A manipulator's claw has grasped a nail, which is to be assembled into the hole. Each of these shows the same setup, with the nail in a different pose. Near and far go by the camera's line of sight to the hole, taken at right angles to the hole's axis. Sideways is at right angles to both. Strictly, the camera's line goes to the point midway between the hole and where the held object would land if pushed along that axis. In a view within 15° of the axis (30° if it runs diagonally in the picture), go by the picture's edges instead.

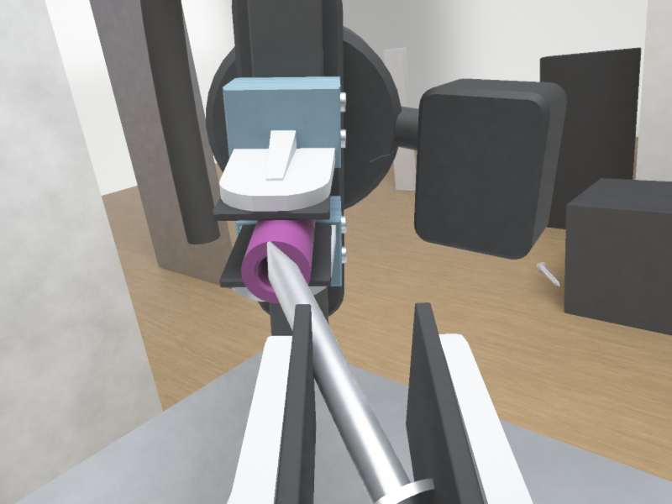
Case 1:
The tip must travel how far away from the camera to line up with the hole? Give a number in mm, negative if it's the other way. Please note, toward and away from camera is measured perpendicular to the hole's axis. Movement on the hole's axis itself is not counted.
+6.3
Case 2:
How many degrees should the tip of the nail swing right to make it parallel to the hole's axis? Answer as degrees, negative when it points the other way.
+27
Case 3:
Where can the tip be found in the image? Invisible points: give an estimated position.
(269, 243)
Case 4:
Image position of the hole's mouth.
(276, 273)

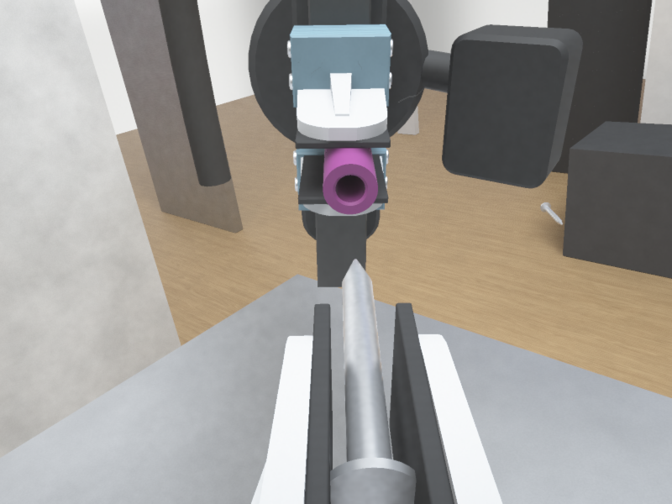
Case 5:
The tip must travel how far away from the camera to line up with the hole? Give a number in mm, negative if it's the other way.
0.0
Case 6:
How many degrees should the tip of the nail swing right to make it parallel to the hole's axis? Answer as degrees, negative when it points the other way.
0
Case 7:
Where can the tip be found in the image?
(355, 260)
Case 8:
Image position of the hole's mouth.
(350, 189)

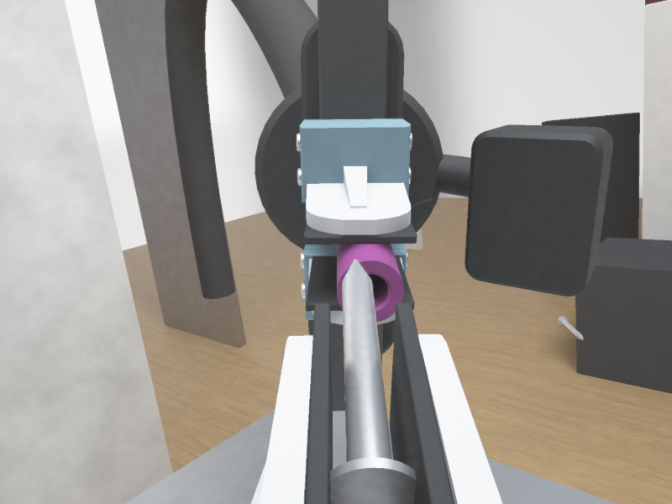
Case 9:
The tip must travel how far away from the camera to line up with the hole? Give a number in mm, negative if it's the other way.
+6.3
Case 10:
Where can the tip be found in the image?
(355, 260)
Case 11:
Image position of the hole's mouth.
(370, 292)

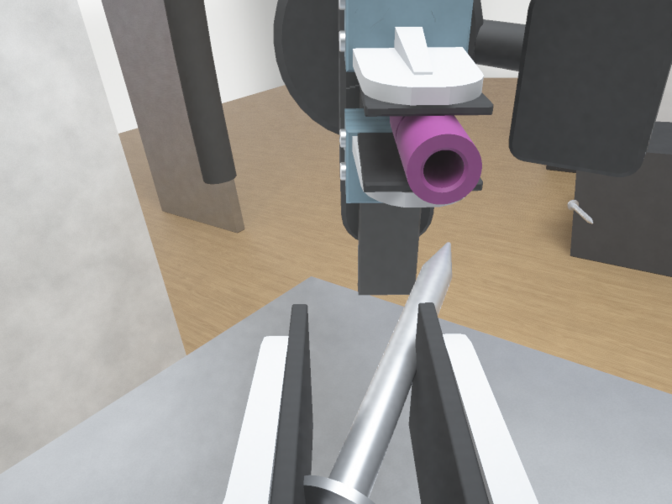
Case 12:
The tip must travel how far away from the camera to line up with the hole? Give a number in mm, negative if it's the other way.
-8.6
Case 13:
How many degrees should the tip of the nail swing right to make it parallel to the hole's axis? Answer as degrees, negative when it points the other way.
-27
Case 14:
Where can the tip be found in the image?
(448, 243)
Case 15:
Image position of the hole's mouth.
(444, 170)

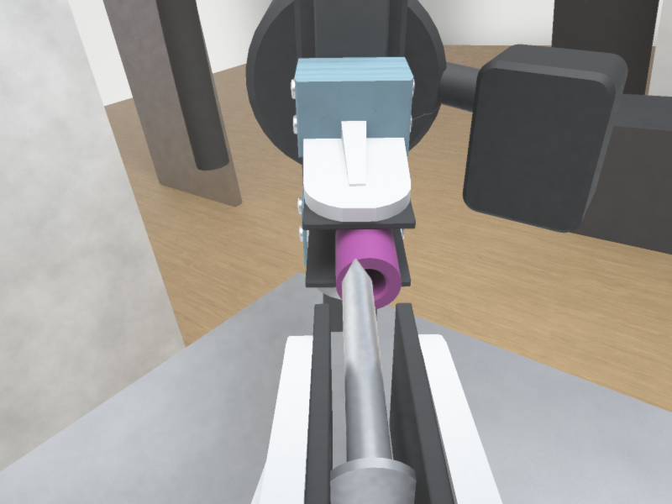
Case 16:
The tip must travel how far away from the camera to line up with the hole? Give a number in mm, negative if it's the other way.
+7.1
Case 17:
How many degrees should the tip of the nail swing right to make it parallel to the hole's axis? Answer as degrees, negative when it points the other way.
0
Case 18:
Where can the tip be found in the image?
(355, 260)
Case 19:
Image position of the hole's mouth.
(368, 285)

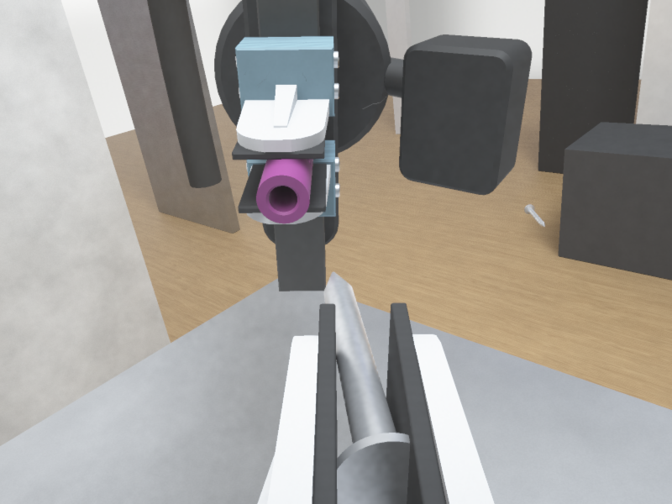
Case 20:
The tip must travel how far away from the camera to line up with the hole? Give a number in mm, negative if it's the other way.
+2.1
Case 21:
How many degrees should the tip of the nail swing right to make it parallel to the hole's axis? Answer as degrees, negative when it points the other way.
+6
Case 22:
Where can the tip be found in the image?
(333, 273)
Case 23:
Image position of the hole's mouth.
(282, 200)

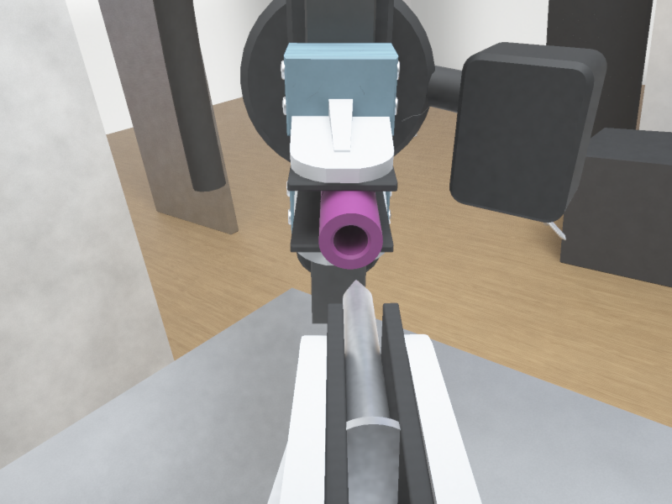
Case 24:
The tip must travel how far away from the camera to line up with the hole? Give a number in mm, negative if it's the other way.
-2.4
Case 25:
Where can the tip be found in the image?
(356, 282)
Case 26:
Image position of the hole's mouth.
(350, 242)

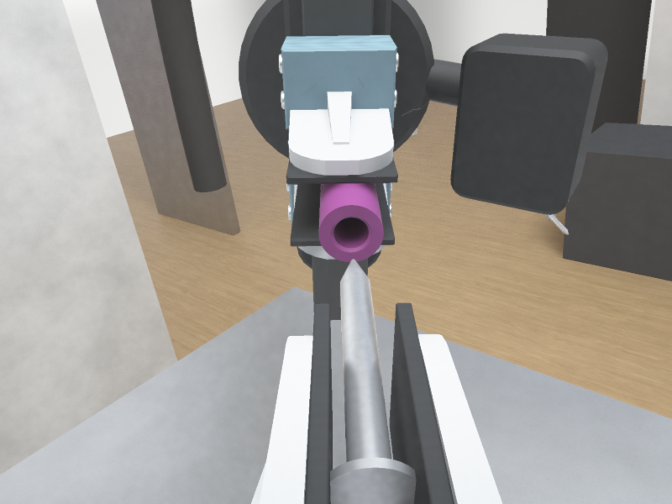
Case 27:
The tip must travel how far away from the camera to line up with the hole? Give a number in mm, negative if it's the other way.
-0.1
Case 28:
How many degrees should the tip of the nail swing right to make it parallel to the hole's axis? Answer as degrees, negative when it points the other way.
0
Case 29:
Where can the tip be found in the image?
(353, 260)
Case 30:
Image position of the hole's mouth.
(351, 234)
